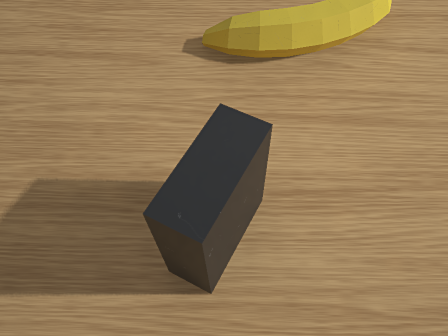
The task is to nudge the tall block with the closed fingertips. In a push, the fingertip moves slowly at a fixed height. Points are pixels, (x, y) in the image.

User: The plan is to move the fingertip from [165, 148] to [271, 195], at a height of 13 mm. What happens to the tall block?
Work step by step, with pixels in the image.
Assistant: In the image, it goes mostly right.
The center of mass is at [215, 205]. Projected to the push's height, it's at [217, 224].
The push's line passes above the center of mass.
Pushing right, above the center of mass, turns it clockwise.
Answer: It slides, and turns clockwise by about 55° (seen from above).
